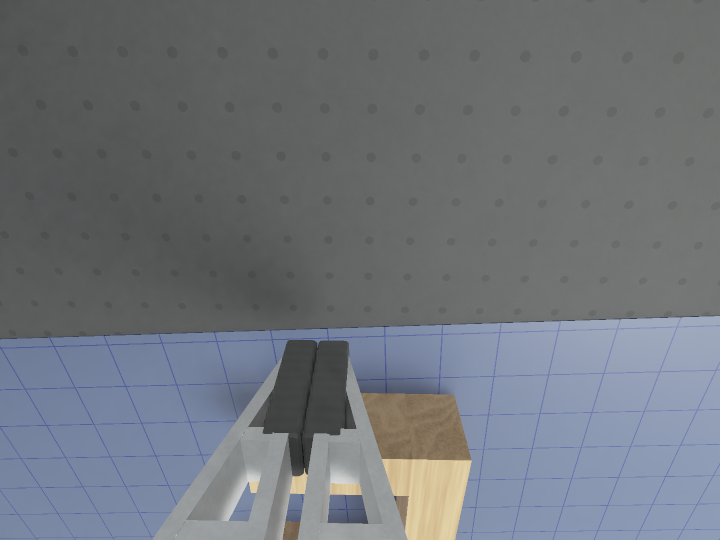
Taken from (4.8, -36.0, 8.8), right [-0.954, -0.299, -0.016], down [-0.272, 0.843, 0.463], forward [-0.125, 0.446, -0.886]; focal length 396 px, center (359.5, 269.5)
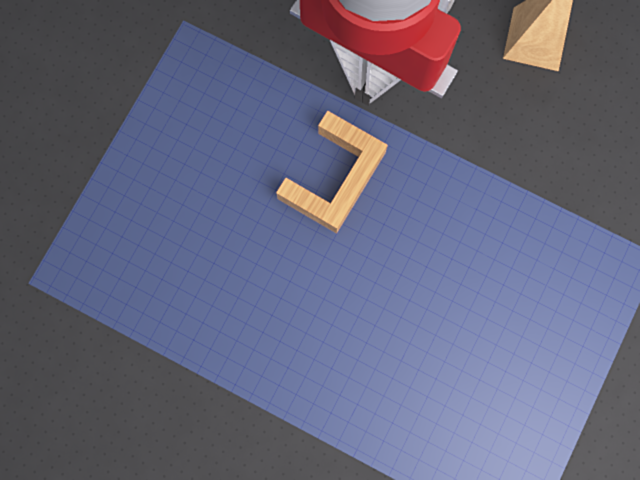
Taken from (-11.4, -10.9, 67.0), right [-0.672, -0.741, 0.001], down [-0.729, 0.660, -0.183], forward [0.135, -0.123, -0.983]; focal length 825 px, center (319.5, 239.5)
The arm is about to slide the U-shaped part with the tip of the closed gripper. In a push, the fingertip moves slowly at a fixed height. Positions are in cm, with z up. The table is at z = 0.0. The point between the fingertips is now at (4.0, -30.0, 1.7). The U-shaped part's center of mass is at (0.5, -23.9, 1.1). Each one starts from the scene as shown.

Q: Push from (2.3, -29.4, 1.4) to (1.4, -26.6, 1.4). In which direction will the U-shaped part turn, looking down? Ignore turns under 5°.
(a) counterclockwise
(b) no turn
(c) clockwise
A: b

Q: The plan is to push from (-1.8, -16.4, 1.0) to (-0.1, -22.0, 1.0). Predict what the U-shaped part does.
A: It slides along with almost no turn.

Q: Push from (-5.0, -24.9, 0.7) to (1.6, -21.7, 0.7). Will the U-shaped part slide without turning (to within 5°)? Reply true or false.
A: false

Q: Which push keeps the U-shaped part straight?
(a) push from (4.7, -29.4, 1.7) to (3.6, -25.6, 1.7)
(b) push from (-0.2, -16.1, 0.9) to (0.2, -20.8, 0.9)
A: (b)

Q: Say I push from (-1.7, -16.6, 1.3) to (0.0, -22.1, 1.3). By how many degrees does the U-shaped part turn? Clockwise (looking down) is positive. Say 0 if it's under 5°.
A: 0

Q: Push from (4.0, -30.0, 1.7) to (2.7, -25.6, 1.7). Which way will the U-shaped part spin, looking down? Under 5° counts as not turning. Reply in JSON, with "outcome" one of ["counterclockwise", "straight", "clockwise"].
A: {"outcome": "counterclockwise"}
